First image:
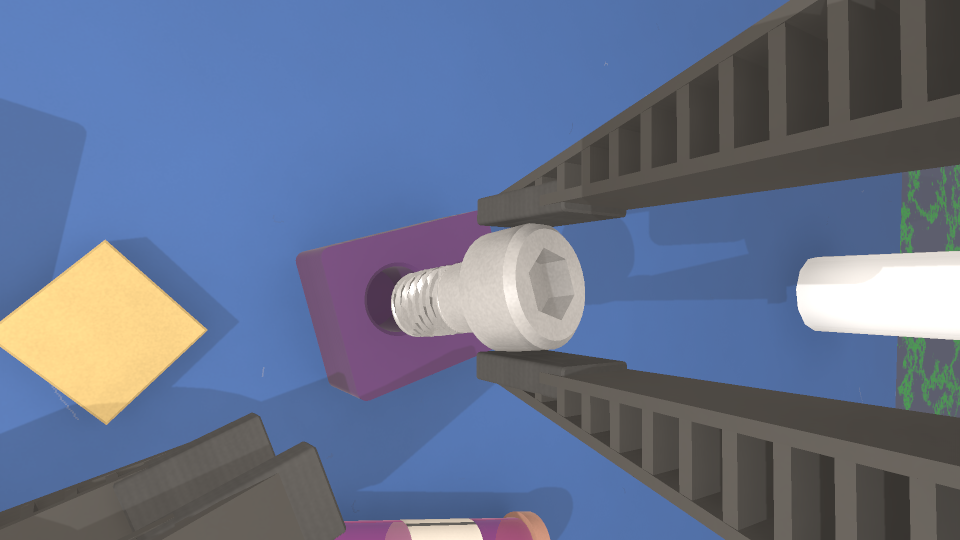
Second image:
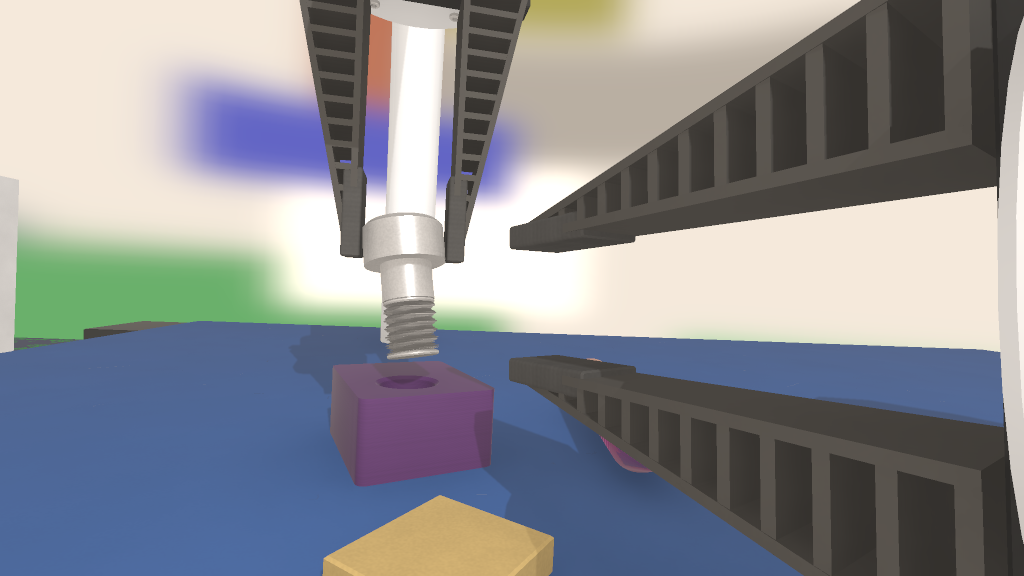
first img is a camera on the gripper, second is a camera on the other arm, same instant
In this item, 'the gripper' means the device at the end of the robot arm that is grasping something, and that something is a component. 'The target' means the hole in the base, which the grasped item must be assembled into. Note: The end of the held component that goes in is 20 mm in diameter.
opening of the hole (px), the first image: (399, 299)
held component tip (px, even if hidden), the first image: (415, 305)
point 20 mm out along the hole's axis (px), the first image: (429, 300)
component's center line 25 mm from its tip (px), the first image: (473, 296)
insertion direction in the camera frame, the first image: [-0.54, 0.02, 0.84]
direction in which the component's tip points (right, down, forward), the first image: [-0.71, 0.14, 0.69]
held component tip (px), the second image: (413, 356)
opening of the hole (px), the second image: (407, 381)
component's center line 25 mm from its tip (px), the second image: (408, 291)
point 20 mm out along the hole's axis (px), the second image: (410, 328)
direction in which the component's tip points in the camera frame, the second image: [0.12, 0.98, -0.17]
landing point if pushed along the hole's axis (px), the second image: (412, 381)
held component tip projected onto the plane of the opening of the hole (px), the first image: (402, 304)
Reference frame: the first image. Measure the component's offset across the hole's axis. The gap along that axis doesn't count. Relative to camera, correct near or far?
Near
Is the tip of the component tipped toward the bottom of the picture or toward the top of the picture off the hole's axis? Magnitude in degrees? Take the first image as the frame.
8° down
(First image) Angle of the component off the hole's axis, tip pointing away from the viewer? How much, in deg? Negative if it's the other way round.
-12
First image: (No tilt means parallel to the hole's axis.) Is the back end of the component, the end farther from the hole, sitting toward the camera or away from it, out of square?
Away from it
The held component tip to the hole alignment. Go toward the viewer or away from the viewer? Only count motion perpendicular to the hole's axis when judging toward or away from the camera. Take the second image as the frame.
toward
